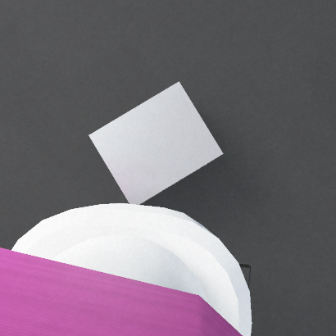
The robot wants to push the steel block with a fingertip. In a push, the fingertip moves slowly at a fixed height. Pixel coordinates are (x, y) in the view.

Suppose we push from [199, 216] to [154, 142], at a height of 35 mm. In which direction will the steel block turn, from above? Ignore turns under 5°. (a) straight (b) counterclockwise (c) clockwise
a
